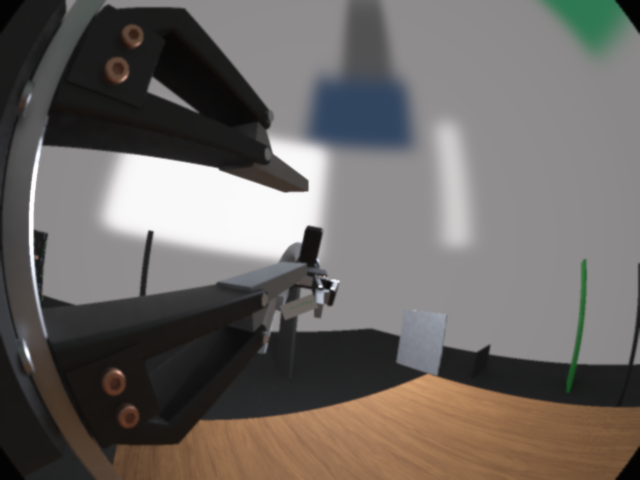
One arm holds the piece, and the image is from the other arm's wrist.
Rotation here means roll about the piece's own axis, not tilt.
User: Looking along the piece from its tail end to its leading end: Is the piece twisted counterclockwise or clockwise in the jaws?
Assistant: clockwise
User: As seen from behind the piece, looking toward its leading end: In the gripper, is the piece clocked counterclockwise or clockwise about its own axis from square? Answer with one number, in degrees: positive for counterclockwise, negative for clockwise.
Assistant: -31
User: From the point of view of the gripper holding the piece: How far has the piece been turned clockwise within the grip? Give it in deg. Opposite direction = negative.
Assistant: 31
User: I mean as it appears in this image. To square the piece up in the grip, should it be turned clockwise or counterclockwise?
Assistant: clockwise
